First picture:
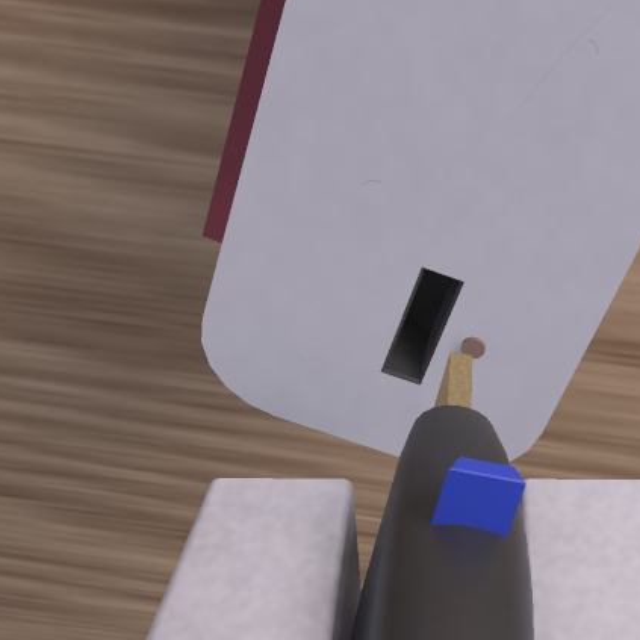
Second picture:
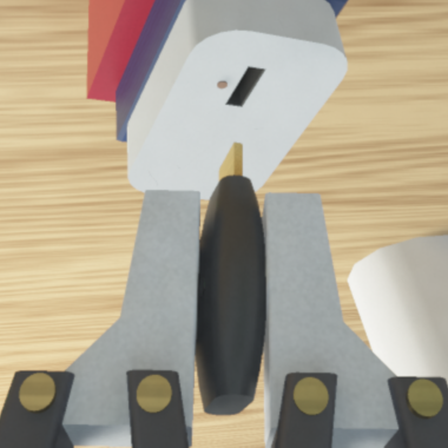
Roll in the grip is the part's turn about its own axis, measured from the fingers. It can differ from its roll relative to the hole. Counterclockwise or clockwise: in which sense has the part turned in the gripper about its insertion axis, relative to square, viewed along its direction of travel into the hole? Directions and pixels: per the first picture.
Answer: Clockwise

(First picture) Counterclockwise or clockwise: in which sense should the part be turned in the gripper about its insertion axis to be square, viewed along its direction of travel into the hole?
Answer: Counterclockwise

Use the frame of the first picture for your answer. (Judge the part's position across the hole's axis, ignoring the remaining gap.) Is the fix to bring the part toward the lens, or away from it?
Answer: Away from the lens, 4 mm.

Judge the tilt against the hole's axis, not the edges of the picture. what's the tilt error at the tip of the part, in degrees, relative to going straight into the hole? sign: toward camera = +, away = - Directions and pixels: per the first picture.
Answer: -3°

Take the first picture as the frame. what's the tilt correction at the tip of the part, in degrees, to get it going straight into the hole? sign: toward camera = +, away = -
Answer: +3°

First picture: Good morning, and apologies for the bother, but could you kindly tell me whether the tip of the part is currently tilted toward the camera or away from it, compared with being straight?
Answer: Away

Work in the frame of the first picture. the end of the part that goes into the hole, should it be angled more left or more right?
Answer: right

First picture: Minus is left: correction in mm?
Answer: -3 mm

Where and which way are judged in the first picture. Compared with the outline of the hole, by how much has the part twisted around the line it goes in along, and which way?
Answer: Anticlockwise, 5°.

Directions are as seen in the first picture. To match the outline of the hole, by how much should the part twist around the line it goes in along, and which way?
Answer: Clockwise, 5°.

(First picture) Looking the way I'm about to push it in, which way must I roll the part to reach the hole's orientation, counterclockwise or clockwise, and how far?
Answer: Clockwise, 5°.
